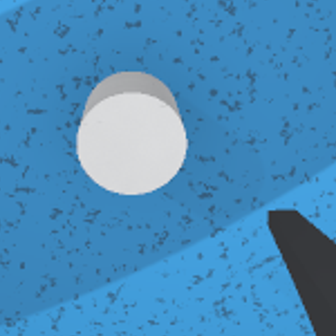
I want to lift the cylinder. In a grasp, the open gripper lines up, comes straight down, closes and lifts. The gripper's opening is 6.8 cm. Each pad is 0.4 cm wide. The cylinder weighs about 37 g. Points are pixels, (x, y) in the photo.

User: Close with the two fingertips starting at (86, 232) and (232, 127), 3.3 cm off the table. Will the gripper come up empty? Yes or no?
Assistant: Yes
